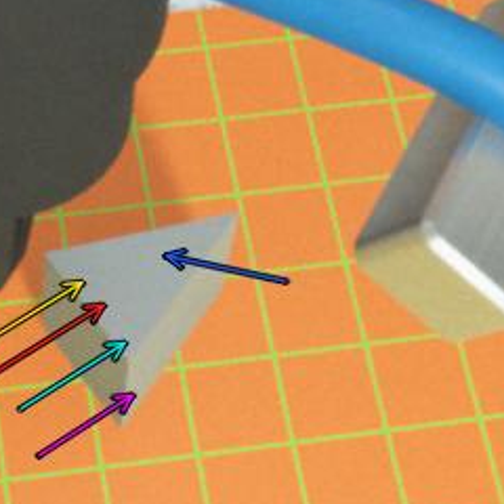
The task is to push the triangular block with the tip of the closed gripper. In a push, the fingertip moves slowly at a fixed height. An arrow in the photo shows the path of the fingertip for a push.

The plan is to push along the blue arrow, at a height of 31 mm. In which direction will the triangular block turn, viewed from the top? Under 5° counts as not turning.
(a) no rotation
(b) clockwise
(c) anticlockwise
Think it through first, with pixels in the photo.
The push goes from [286, 281] to [166, 255].
In the photo, it goes mostly left.
The center of mass is at [133, 312]. Projected to the push's height, it's at [135, 295].
The push's line passes above the center of mass.
Pushing left, above the center of mass, turns it counterclockwise.
Answer: c
